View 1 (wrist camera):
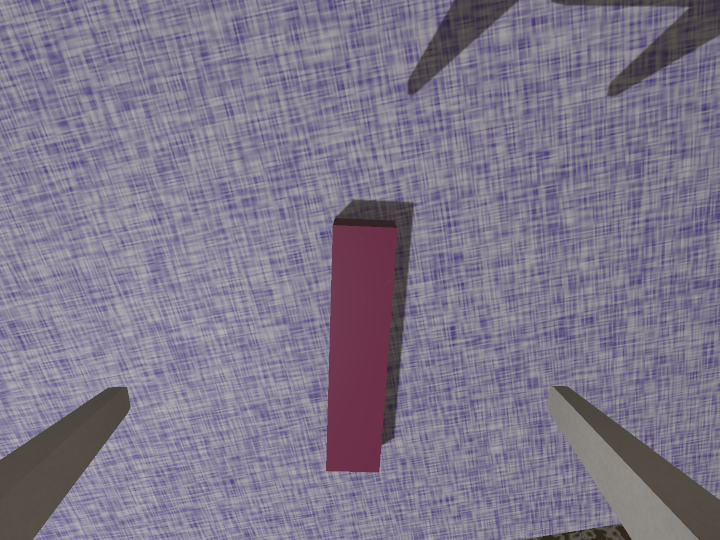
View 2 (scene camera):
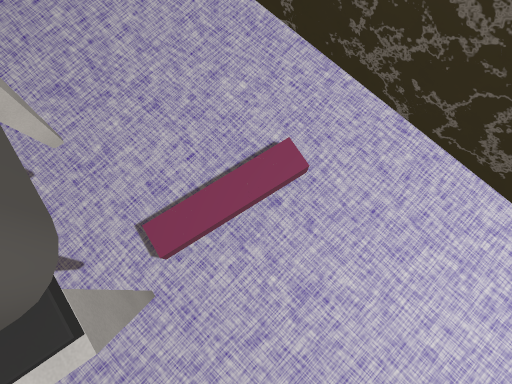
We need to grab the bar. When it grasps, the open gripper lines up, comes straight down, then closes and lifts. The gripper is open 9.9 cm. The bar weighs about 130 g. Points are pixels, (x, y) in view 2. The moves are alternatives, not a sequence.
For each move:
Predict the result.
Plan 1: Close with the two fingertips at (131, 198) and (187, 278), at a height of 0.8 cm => It's held firmly, and lifts cleanly.
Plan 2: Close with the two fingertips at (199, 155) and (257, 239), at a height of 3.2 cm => The fingers miss it, and close on air.
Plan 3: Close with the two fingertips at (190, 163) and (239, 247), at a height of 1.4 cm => It's held firmly, and lifts cleanly.
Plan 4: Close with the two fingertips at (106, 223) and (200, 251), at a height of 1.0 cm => It slips out as the fingers close.
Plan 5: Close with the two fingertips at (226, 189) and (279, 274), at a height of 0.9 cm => A finger hits the bar on the way in.
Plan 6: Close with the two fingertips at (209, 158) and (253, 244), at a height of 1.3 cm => It's held firmly, and lifts cleanly.
